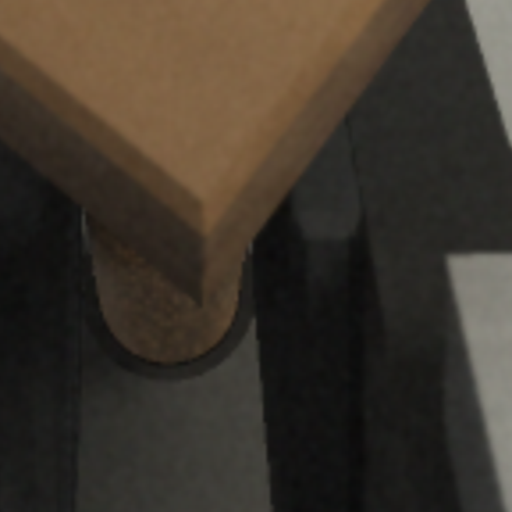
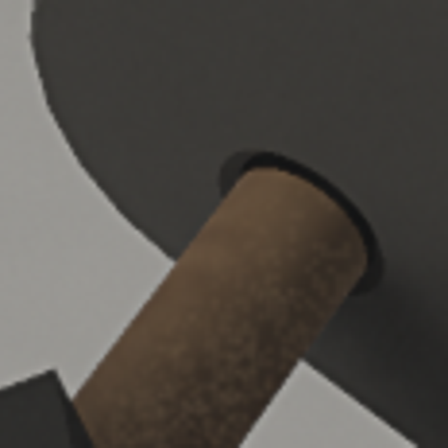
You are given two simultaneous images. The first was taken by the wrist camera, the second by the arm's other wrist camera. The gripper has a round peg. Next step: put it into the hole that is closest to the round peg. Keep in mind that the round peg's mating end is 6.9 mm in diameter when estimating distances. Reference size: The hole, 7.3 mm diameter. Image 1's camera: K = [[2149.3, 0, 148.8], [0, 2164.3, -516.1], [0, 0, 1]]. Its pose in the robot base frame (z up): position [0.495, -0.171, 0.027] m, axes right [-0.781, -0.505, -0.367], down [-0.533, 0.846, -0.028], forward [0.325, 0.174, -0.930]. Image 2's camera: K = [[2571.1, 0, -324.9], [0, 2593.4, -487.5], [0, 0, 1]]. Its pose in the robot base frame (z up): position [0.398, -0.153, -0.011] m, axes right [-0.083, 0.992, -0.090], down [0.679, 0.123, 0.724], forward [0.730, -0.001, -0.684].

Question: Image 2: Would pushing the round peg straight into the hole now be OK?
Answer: Yes. It's lined up and straight, so guide it straight in.
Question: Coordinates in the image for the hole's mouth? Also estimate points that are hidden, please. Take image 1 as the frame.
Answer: (168, 285)
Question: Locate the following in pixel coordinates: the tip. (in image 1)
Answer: (168, 288)
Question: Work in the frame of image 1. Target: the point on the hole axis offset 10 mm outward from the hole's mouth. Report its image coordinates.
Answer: (167, 244)
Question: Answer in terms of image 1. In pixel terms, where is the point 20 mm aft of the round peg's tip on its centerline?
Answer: (166, 198)
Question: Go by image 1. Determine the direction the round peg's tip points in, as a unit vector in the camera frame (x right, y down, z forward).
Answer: [0.01, 0.50, 0.86]
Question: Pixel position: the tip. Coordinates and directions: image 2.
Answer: (300, 226)
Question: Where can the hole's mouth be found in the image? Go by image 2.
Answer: (299, 223)
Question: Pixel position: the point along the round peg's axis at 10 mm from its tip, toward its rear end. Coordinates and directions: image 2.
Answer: (189, 376)
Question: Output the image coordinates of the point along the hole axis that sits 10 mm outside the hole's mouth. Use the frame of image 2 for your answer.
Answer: (188, 373)
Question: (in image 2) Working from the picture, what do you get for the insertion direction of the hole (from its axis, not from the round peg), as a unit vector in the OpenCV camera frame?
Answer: [0.64, -0.52, 0.56]
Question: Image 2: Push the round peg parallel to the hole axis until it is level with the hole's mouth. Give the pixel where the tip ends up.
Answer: (302, 223)
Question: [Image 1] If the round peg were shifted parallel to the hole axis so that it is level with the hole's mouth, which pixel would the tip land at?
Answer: (168, 288)
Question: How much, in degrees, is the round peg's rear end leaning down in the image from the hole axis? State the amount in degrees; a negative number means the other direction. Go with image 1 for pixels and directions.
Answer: 0
